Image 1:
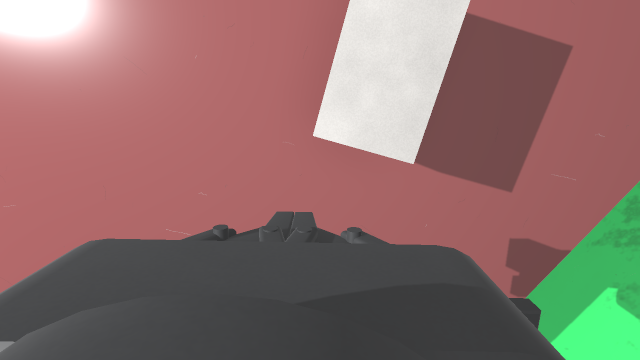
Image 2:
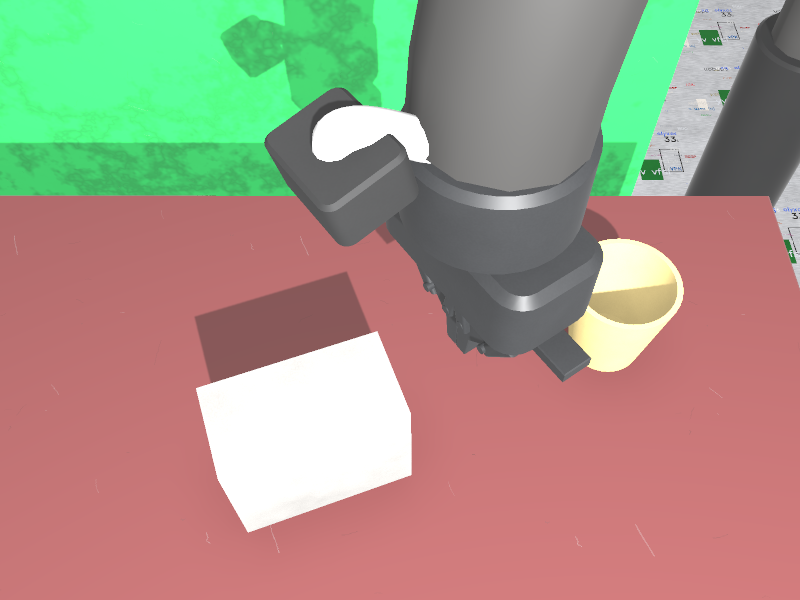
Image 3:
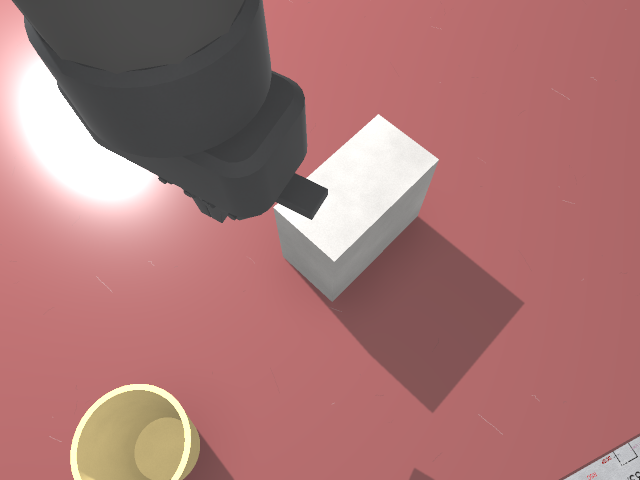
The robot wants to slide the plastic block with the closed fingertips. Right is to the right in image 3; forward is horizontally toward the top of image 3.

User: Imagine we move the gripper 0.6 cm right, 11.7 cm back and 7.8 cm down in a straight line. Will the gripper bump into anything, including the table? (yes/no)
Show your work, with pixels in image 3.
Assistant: Path of the gripper's tip: (222, 201) to (241, 443)
Height above the table: 14.5 cm to 6.6 cm
Nothing is in the way.
Answer: no
